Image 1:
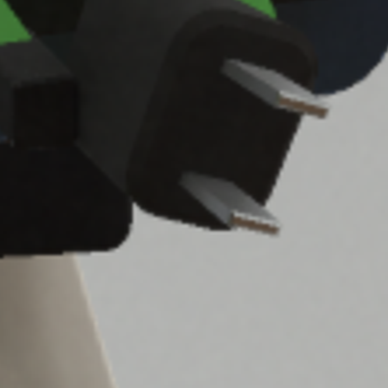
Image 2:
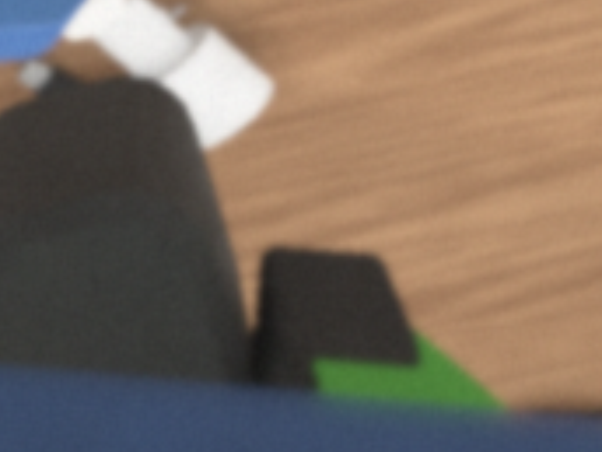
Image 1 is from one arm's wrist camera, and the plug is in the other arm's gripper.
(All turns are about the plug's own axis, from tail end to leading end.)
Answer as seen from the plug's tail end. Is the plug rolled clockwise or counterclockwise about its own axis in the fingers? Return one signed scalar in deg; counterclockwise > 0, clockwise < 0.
21
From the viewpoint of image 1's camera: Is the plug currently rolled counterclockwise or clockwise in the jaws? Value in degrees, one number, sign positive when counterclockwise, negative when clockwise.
-21
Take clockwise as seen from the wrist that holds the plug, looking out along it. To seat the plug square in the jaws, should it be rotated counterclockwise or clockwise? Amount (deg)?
Clockwise, 21 degrees
